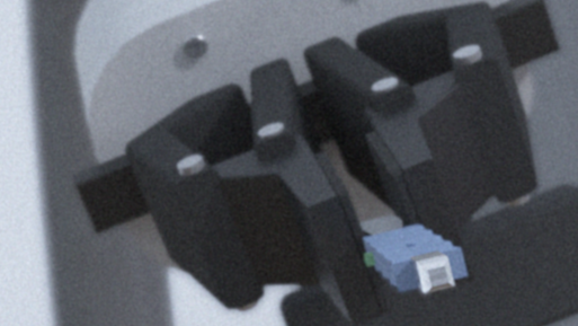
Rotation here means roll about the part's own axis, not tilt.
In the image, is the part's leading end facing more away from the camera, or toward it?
Toward
